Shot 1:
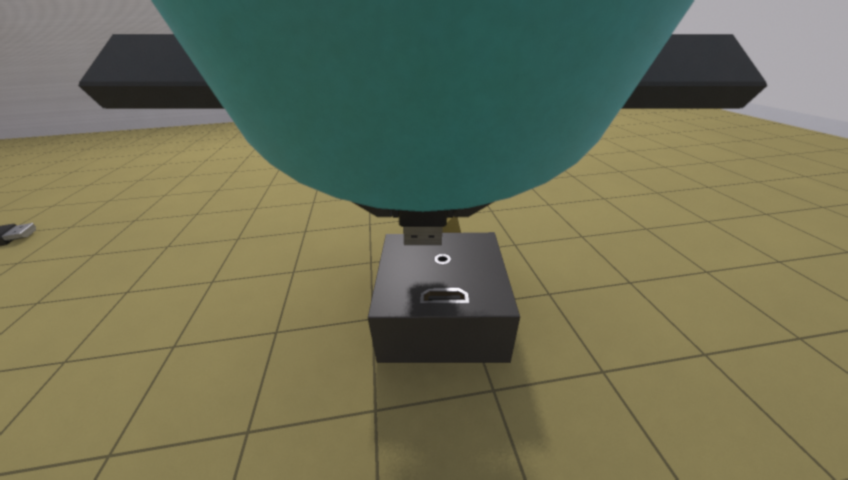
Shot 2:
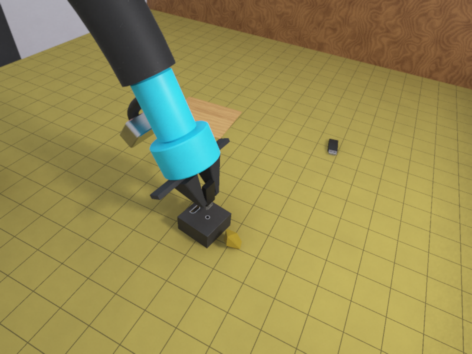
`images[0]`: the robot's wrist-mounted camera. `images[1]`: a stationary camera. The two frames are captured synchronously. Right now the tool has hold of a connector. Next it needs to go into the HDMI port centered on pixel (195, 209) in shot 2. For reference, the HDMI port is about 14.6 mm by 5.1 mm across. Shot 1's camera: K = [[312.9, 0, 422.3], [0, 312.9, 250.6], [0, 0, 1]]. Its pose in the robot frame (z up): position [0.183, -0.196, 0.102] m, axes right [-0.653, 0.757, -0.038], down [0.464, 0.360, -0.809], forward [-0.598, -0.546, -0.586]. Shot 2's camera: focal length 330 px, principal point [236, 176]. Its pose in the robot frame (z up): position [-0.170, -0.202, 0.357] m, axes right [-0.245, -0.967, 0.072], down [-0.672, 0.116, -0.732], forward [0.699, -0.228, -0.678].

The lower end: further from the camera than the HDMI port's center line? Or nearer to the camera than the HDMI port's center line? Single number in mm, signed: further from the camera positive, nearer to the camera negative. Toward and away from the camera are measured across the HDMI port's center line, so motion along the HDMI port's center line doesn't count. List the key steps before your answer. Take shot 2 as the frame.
Shot 2: lower end at [209, 206], HDMI port at [195, 209]
Shot 1: lower end at [422, 242], HDMI port at [444, 295]
Let g be the gap along the axis, d the offset away from shot 2's camera, and s the offset to the right in shot 2
s ≈ 17.8 mm
In shot 2 it looks 3.0 mm out along the axis: 0.66 g + 0.75 d - 0.02 s = 3.0
In shot 1 it looks 19.6 mm out along the axis: 0.72 g - 0.47 d + 0.51 s = 19.6
Solving: g = 11.1 mm, d = -5.3 mm
So: -5.3
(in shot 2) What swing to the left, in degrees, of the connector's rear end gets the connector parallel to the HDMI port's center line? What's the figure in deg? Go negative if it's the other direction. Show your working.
Lower end at [209, 206]
30 mm back along its center line: [208, 190]
If it were straight, that would be at [209, 190]
The difference has a component of 1.0 px to the left
At about 0.81 px/mm, that's 1.0 / 0.81 = 1.2 mm
Its rear end leans asin(1.2 / 30) = 2° that way, so its lower end points to the right
So: -2
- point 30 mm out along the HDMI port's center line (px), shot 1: [444, 221]
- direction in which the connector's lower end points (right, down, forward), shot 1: [0.00, 0.80, 0.61]
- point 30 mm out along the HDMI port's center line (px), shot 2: [195, 193]
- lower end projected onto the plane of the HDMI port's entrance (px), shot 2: [208, 212]
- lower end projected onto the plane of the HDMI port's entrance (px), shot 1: [423, 265]
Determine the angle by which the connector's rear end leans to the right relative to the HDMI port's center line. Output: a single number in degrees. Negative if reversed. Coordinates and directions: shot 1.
2
